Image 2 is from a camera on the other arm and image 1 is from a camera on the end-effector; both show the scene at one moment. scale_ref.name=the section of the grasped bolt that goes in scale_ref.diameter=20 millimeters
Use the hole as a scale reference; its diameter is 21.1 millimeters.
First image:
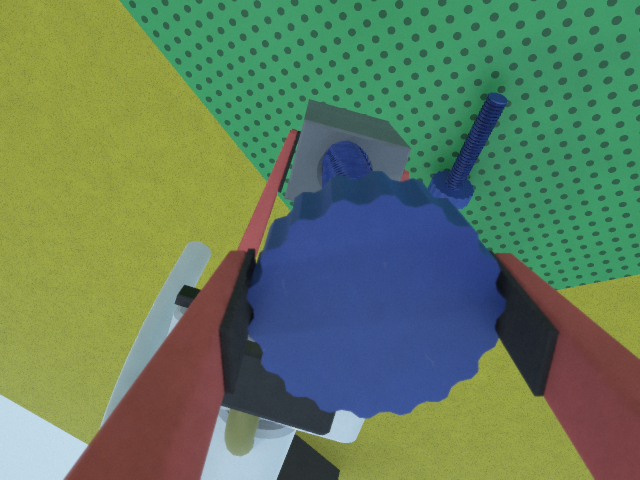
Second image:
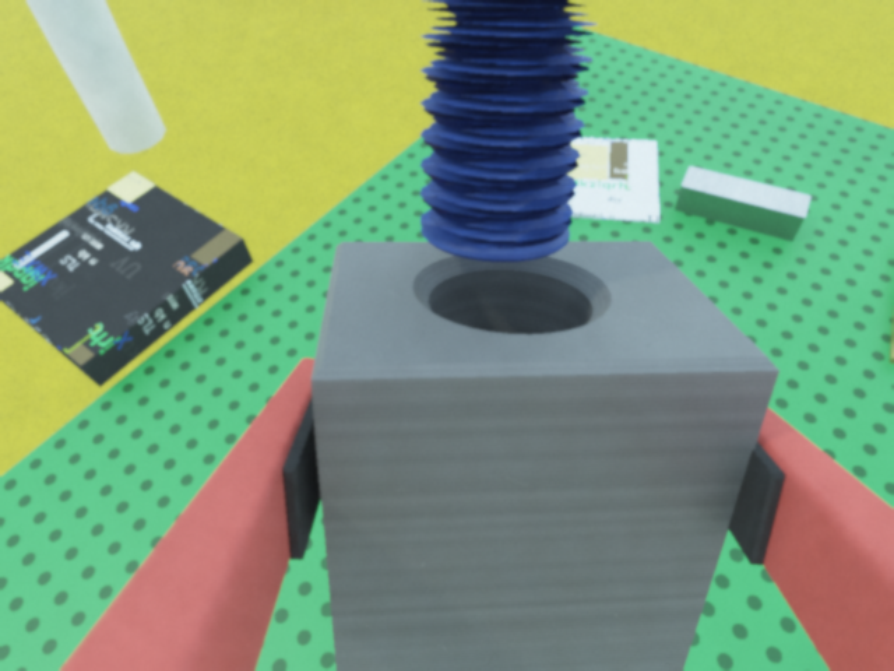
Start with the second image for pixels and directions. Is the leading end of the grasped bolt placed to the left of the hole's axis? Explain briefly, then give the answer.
Tip at [494, 236], hole at [511, 287]
Gap along the axis ≈ 5.0 mm
Pushed straight in, it lands at [492, 271]
Its miss has a component of 19.8 px to the left
Scale that way ≈ 7.66 px/mm
Offset = 19.8 / 7.66 = 2.6 mm
Answer: yes

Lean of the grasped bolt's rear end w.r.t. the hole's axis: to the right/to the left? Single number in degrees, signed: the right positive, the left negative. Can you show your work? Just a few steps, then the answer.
Tip at [494, 236]
20 mm back along its center line: [505, 71]
If it were straight, that would be at [505, 71]
The difference has a component of 0.0 px to the right
At about 8.66 px/mm, that's 0.0 / 8.66 = 0.0 mm
Its rear end leans asin(0.0 / 20) = 0° that way
Answer: 0

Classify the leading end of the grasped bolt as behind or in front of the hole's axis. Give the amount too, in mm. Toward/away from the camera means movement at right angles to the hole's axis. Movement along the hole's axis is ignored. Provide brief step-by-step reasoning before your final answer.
The second image: tip at [494, 236], hole at [511, 287]
The first image: tip at [344, 163], hole at [344, 172]
Let g be the gap along the axis, d the offset away from the second image's camera, and s the offset to the right in the second image
s ≈ -2.6 mm
In the second image it looks 6.5 mm out along the axis: 0.91 g + 0.41 d + 0.01 s = 6.5
In the first image it looks -4.0 mm out along the axis: 0.25 g - 0.78 d + 0.58 s = -4.0
Solving: g = 5.0 mm, d = 4.8 mm
Answer: behind, 4.8 mm

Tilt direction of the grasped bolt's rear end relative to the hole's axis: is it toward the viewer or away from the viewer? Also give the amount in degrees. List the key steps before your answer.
If it were straight, the grasped bolt would be seen about 70° from end-on
It's seen about 70° from end-on
Its rear end leans 70 - 70 = 0°
Answer: 0°
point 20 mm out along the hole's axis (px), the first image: [346, 184]
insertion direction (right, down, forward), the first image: [0.00, -0.39, 0.92]
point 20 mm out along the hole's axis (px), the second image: [524, 125]
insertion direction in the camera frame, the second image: [-0.03, 0.88, 0.48]
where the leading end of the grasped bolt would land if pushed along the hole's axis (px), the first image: [344, 160]
